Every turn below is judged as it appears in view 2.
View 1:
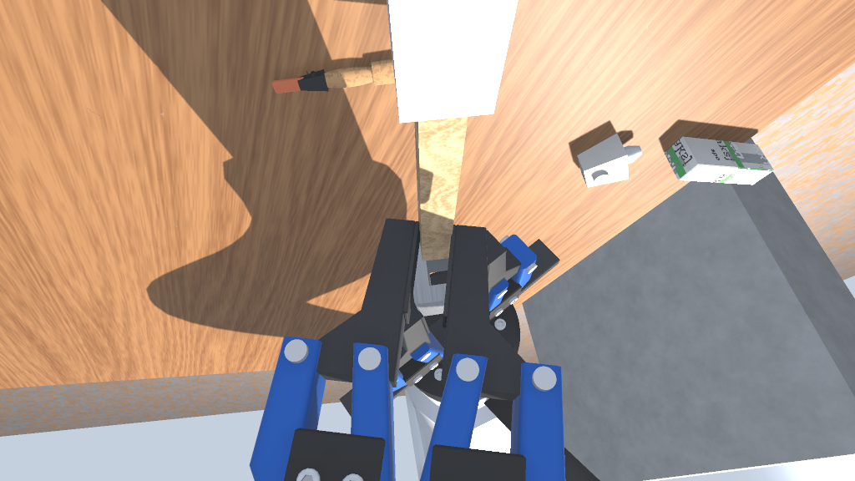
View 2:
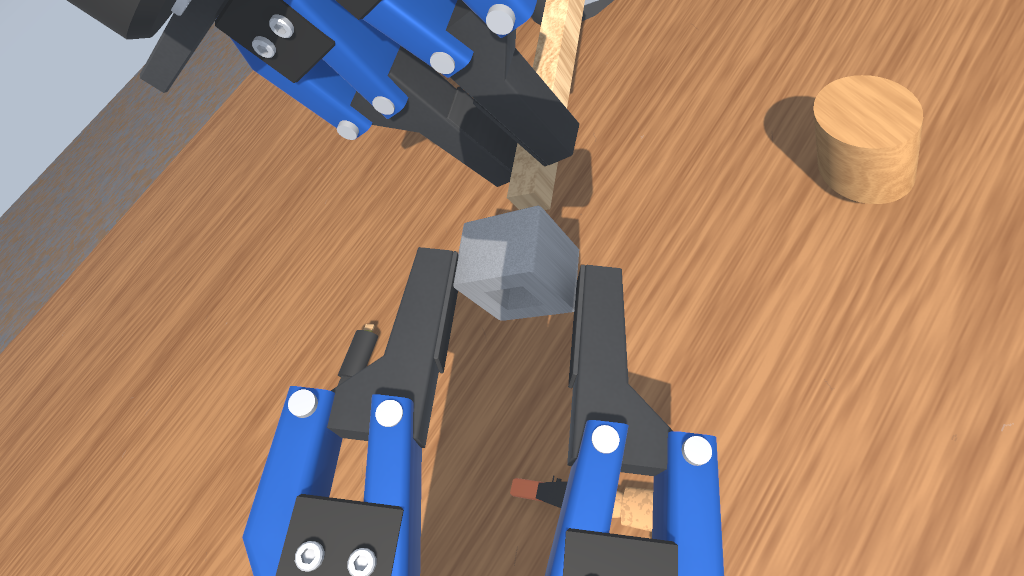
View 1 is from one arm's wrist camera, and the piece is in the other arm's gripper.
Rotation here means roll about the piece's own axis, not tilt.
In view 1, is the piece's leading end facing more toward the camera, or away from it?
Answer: Toward
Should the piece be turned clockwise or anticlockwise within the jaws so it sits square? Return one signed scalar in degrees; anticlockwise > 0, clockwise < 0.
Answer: -31
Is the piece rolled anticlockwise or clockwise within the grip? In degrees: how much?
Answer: Anticlockwise, 31°
